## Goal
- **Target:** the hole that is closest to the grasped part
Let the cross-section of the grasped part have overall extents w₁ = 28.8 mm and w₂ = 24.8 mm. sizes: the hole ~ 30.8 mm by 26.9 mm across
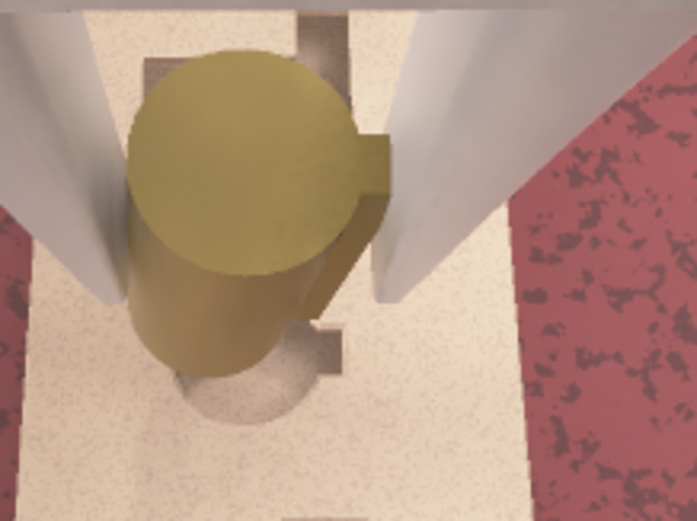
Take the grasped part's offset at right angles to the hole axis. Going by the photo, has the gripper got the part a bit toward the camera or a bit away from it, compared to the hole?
A bit toward the camera, 3.7 mm.
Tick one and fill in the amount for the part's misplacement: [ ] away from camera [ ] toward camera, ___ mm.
Toward camera, 3.7 mm
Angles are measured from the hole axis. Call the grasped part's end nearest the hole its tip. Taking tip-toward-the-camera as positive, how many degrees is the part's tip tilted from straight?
-7 degrees
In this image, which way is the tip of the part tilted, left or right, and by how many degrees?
Left, 5 degrees
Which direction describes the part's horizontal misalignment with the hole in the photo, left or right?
Left
